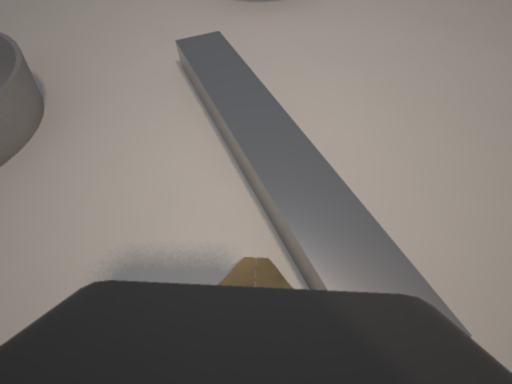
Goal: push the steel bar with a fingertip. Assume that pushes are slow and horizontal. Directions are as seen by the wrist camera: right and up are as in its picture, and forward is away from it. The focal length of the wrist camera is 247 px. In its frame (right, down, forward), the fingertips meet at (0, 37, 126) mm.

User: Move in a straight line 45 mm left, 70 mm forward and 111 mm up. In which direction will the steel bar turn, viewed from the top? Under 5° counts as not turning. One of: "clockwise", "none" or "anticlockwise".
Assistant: none

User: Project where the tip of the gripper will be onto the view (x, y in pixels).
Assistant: (199, 98)

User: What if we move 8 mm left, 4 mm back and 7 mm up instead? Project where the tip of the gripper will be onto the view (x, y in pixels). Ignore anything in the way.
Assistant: (240, 252)
